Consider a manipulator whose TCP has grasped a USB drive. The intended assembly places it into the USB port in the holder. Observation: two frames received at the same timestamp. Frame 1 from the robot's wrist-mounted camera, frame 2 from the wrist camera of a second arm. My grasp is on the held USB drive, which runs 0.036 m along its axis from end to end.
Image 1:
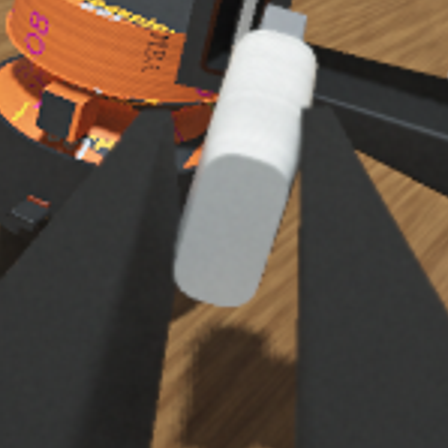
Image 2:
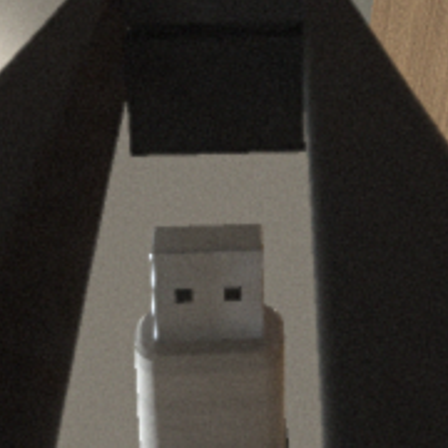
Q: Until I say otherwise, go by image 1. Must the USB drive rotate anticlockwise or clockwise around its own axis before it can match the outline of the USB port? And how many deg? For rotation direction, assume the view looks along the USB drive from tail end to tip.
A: anticlockwise, 3°
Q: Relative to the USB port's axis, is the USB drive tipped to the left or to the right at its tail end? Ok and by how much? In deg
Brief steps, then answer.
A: Tip at (272, 58)
30 mm back along its center line: (238, 196)
If it were straight, that would be at (261, 208)
The difference has a component of 23.6 px to the left
At about 11.73 px/mm, that's 23.6 / 11.73 = 2.0 mm
Its tail end leans asin(2.0 / 30) = 4° that way, so its tip points to the right
Answer: left, 4°
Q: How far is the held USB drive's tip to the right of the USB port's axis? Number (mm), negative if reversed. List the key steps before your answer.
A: Tip at (272, 58), USB port at (237, 24)
Gap along the axis ≈ 10.5 mm
Pushed straight in, it lands at (275, 19)
Its miss has a component of 37.3 px to the right
Scale that way ≈ 8.7 px/mm
Offset = 37.3 / 8.7 = 4.3 mm
Answer: 4.3
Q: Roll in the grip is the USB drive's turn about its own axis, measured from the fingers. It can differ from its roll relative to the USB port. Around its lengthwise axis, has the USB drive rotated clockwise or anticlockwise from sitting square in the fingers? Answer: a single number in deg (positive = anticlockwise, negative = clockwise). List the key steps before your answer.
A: Across its tip, its midline runs from (252, 52) to (292, 64)
Square in the fingers, that would run from (251, 58) to (293, 58)
So it's rolled about 18° clockwise
Answer: -18
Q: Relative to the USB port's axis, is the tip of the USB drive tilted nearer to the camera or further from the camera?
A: further
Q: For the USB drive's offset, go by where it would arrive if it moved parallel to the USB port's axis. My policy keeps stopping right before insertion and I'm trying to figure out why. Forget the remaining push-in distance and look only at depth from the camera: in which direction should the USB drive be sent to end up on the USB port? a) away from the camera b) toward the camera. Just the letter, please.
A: a
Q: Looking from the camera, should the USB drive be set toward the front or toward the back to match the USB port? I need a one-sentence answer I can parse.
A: It should be set toward the back.
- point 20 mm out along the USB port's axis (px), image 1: (225, 103)
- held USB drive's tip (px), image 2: (207, 236)
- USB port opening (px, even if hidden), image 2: (220, 129)
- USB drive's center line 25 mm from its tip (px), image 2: (212, 420)
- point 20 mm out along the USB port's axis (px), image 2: (226, 289)
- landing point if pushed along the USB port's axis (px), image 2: (203, 148)
